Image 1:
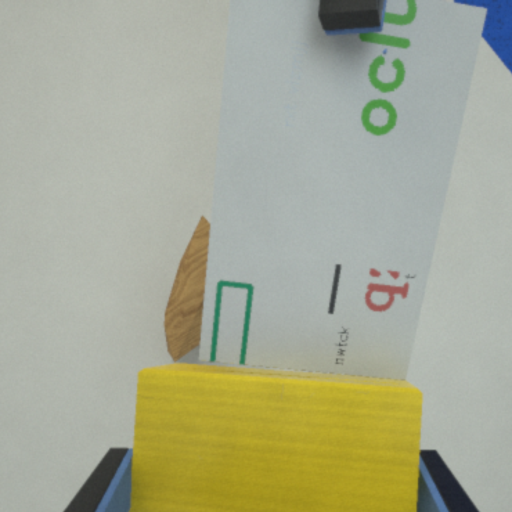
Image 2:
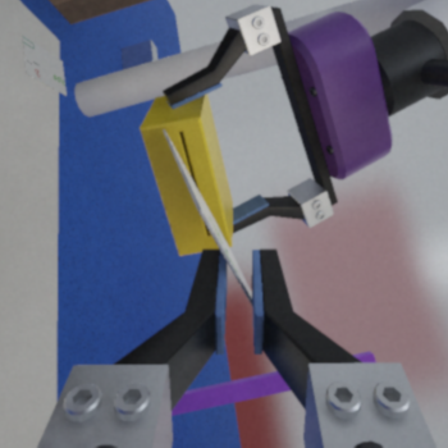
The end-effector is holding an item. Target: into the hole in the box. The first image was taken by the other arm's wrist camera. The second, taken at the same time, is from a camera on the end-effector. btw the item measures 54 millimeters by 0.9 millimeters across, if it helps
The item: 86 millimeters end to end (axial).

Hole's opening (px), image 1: (289, 375)
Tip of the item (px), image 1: (304, 370)
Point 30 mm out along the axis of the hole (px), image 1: (296, 260)
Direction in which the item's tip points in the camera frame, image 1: [-0.13, 0.95, 0.27]
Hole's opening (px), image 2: (195, 187)
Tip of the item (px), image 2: (192, 181)
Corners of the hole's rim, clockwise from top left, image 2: (179, 134), (182, 133), (209, 234), (206, 234)
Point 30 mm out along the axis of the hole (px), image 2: (189, 226)
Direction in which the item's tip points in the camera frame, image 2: [-0.29, -0.23, 0.93]
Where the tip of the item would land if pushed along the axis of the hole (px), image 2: (192, 179)
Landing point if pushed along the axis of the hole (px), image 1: (303, 376)
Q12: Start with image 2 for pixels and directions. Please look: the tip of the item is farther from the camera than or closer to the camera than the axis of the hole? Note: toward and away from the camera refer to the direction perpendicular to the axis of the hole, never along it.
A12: Closer
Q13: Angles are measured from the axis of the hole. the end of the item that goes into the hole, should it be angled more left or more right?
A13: right
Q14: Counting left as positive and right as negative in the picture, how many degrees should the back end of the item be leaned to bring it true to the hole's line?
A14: 12.5°
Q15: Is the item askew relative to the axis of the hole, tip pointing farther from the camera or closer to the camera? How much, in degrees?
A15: Farther, 12.0°
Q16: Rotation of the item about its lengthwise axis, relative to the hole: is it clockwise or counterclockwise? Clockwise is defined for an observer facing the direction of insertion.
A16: Counterclockwise
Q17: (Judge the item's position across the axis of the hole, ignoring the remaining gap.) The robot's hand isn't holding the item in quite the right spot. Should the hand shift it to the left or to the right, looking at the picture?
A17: It should shift it to the right.
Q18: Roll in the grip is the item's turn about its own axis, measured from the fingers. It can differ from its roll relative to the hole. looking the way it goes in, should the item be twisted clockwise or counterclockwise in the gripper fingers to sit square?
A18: clockwise
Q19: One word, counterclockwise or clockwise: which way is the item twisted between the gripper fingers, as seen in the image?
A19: counterclockwise
